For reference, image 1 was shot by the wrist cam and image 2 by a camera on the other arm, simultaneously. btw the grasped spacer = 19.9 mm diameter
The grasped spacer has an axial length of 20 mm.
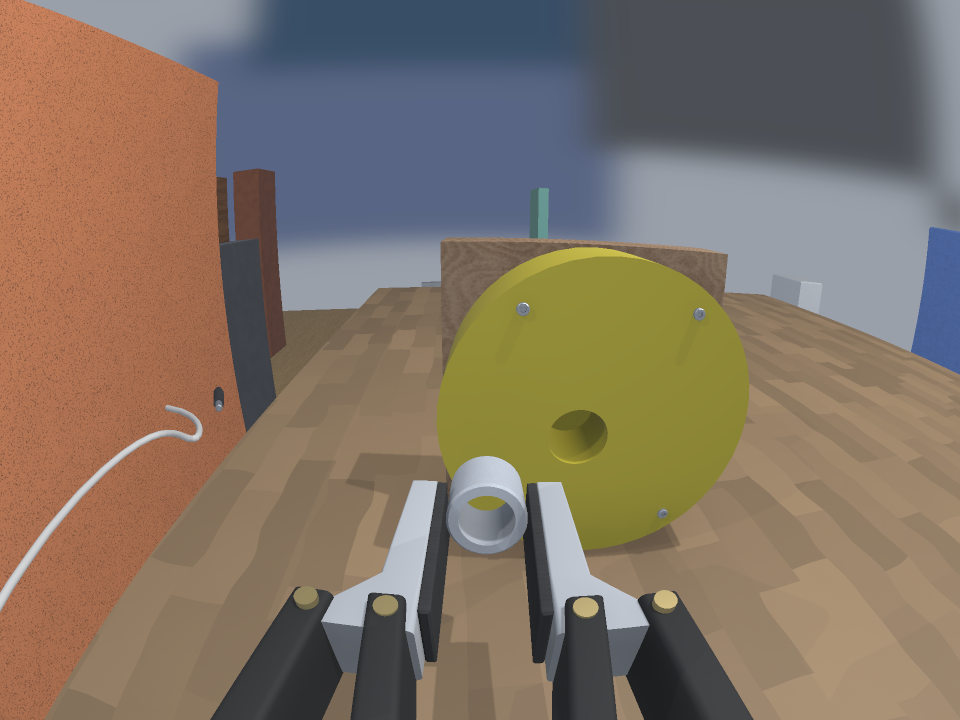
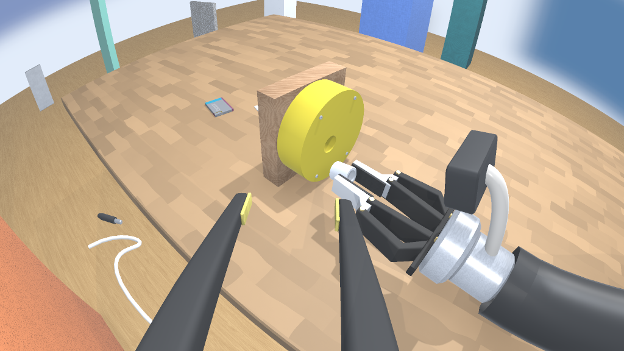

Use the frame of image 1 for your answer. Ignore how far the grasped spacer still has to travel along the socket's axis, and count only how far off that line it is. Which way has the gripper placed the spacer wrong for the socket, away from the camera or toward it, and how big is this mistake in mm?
Toward the camera, 7.7 mm.
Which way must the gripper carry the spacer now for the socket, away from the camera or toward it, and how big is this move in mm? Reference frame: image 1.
Away from the camera, 7.7 mm.
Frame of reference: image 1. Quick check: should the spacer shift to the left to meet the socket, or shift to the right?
It should shift to the right.
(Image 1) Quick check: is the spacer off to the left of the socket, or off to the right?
It's off to the left.
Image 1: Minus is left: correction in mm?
30.9 mm
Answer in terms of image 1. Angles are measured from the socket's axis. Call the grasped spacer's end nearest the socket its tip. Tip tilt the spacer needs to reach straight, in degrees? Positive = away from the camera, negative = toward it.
-11°
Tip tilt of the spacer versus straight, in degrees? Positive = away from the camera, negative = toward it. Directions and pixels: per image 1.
+11°
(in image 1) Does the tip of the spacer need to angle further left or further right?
Further right
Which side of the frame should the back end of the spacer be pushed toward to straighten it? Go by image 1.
Left
